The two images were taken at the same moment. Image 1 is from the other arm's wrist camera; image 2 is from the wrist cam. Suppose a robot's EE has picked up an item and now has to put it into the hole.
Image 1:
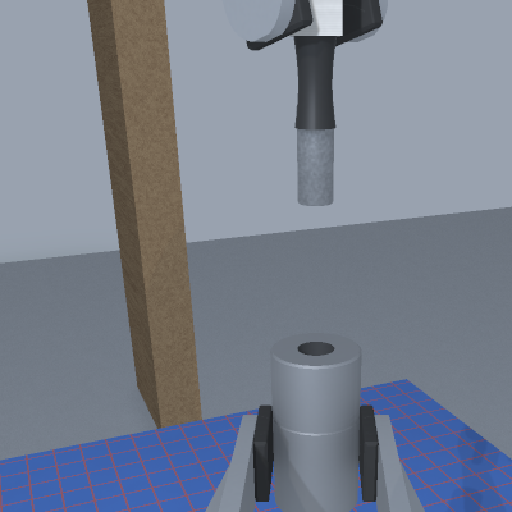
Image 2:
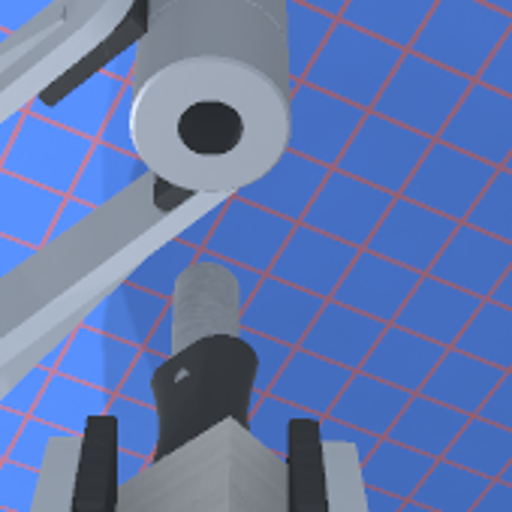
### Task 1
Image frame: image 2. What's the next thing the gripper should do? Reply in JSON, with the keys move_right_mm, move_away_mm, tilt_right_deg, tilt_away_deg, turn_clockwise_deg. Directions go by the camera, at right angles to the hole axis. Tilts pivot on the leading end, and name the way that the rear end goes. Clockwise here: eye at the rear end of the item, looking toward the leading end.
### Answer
{"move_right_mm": 0.0, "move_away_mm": 0.0, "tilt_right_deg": 0, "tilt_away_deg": 0, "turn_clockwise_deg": 0}
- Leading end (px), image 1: (315, 202)
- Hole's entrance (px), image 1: (315, 348)
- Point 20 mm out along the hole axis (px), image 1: (315, 238)
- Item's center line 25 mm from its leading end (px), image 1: (315, 35)
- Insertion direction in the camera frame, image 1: [0.00, 0.91, 0.42]
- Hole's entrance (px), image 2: (210, 128)
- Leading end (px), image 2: (206, 286)
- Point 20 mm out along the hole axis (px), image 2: (207, 246)
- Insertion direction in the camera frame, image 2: [0.00, -0.66, 0.76]
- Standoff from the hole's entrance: 26.0 mm
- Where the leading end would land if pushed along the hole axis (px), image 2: (210, 128)
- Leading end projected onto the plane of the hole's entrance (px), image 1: (315, 348)

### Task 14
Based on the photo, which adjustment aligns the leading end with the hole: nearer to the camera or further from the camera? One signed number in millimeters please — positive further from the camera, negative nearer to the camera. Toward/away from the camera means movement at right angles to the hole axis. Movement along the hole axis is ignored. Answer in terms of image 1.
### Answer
0.0
